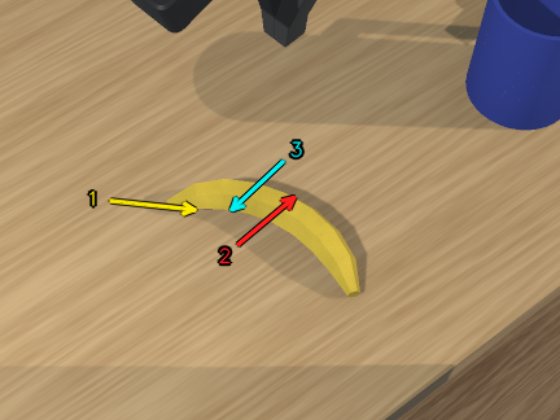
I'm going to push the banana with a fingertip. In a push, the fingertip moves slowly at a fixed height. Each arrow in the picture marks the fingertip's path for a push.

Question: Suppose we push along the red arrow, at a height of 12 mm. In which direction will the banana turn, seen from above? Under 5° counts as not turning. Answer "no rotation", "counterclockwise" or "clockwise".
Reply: clockwise
